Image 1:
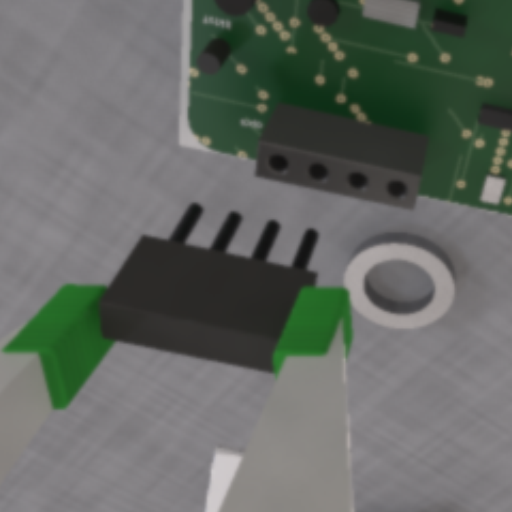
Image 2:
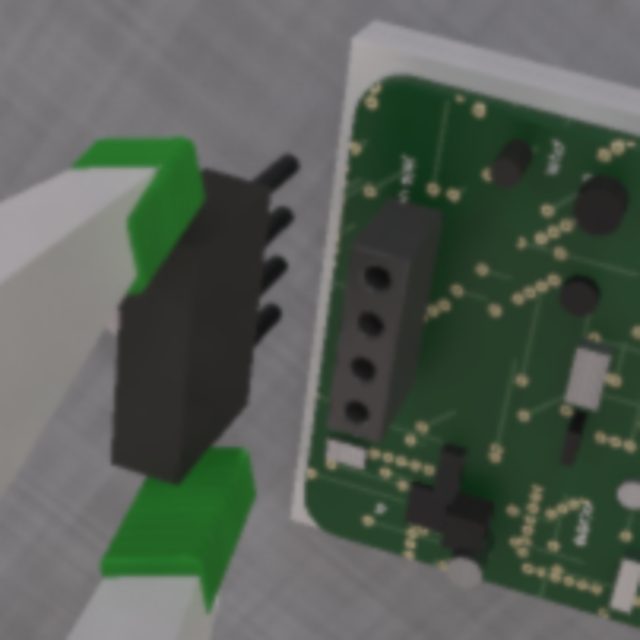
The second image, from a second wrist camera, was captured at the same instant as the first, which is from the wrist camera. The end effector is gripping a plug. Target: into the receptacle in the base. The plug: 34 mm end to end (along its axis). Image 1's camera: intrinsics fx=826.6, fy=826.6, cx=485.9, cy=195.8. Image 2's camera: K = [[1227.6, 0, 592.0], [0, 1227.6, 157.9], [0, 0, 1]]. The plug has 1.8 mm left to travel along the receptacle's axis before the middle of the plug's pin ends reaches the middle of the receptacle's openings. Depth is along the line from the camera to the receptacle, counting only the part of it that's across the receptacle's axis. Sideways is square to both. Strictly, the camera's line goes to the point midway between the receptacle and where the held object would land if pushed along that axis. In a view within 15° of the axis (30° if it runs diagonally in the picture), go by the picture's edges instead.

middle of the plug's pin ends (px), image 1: [254, 221]
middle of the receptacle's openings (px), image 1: [337, 177]
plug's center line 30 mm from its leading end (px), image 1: [204, 323]
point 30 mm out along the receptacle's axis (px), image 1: [304, 272]
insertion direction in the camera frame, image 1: [0.04, -0.56, 0.83]
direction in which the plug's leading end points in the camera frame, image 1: [0.07, -0.57, 0.82]
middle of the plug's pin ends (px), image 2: [280, 240]
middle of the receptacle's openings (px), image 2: [365, 348]
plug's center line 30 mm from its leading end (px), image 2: [170, 345]
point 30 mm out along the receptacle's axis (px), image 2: [280, 474]
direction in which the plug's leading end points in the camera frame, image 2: [0.21, -0.35, 0.91]
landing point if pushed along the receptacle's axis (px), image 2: [286, 234]
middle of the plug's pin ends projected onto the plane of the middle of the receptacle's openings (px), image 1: [256, 216]
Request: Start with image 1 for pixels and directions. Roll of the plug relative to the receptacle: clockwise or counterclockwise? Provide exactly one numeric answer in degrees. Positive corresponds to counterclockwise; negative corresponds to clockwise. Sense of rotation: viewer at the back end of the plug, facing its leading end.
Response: 0
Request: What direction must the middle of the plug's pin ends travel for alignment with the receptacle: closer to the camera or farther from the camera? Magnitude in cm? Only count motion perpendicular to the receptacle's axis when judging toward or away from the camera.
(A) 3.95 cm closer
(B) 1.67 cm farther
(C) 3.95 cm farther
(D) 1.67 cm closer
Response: D
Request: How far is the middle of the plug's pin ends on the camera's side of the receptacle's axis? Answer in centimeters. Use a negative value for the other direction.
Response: -1.67
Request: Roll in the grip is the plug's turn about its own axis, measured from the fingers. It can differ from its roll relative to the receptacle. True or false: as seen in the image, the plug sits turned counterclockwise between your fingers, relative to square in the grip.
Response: False
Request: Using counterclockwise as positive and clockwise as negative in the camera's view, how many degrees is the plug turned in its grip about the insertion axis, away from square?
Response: -13°
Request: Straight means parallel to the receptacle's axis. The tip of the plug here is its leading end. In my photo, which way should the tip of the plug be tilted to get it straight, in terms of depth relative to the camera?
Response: Away from the camera
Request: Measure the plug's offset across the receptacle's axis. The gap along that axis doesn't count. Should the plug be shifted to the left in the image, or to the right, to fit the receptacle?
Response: It should be shifted to the right.
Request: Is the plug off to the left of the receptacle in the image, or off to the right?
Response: It's off to the left.
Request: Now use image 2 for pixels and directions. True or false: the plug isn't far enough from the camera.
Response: True
